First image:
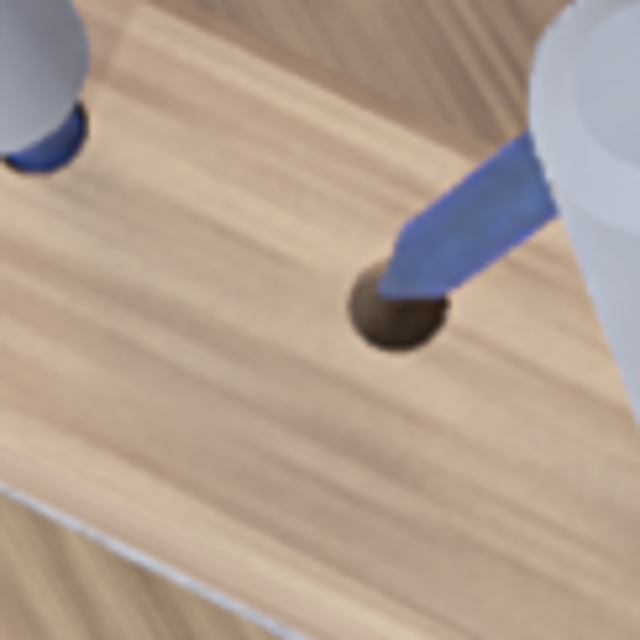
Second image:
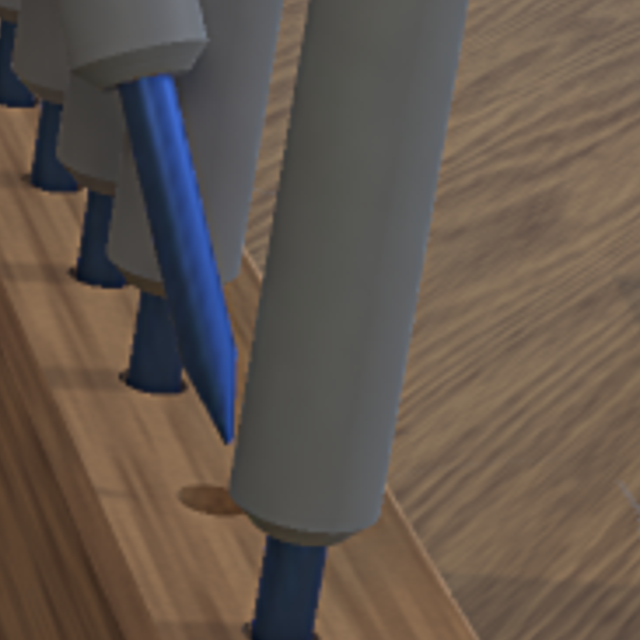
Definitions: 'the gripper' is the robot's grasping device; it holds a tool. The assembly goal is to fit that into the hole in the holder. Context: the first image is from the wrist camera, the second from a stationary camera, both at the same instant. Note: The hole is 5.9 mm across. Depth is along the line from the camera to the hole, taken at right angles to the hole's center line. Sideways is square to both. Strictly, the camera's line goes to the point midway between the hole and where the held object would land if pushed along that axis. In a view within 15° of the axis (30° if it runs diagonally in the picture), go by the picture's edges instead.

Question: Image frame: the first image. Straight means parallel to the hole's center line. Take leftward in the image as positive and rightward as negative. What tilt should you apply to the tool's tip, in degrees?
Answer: -28°

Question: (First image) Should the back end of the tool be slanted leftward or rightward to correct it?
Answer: It should be slanted leftward.

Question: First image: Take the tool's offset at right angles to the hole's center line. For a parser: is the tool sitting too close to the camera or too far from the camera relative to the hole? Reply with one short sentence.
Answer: It is too close to the camera.
